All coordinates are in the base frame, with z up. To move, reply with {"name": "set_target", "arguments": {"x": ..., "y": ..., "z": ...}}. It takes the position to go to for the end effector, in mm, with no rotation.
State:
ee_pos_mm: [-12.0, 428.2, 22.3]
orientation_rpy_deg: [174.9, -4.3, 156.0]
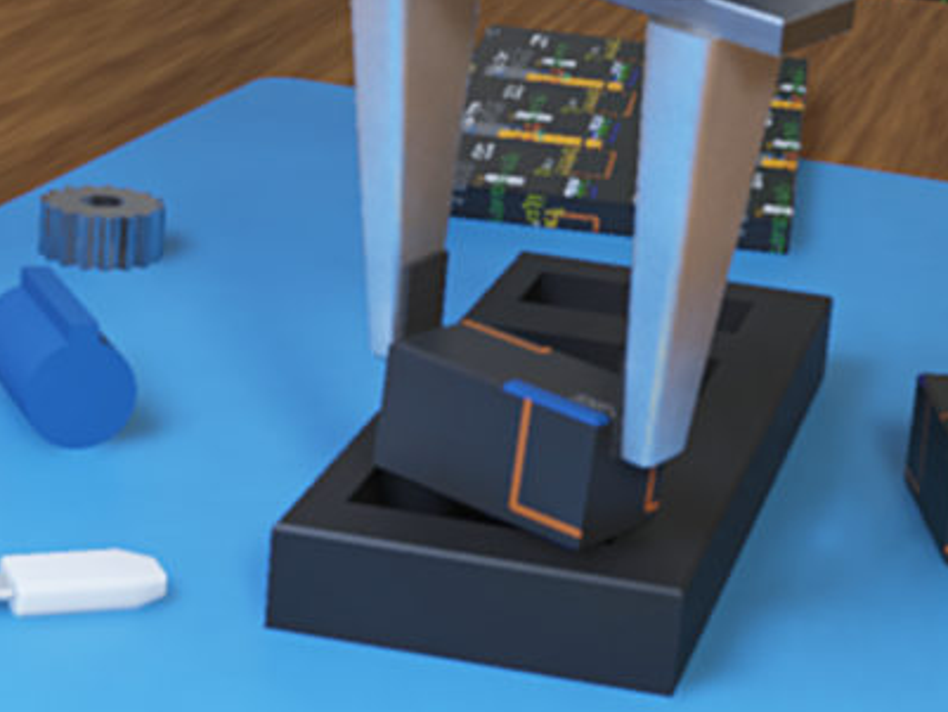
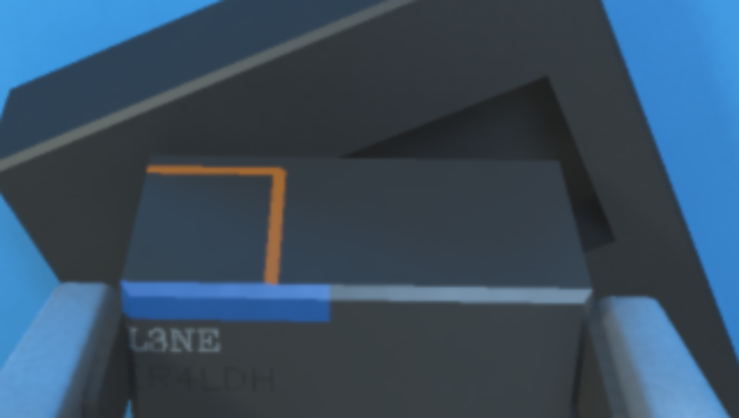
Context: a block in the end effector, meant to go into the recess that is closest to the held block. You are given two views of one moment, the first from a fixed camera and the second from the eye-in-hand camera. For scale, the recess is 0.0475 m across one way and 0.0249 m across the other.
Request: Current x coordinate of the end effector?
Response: -12.0 mm
